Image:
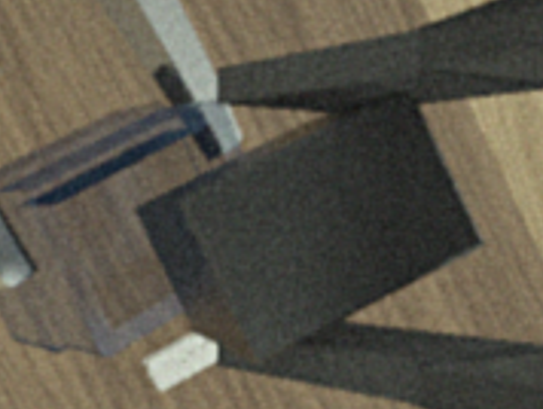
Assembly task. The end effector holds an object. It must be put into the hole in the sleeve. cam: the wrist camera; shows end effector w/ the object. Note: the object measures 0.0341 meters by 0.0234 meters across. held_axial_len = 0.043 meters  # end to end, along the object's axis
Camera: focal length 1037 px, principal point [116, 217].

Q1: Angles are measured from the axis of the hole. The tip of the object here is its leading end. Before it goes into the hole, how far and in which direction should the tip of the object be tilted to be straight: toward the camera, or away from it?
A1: 21° toward the camera
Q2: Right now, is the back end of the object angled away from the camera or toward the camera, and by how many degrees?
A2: Toward the camera, 21 degrees
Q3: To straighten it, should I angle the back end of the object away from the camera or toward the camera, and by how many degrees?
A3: Away from the camera, 21 degrees
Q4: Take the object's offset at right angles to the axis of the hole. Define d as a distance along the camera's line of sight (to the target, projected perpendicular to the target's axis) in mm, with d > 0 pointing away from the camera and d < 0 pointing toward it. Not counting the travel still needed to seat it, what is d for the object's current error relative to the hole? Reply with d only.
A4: 6.0
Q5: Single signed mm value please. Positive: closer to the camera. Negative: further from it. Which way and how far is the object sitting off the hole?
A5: -6.0
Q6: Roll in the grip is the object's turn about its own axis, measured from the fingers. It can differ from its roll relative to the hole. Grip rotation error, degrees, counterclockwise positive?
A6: +26°
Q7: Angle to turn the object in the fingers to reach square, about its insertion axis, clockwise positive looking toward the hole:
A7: +26°
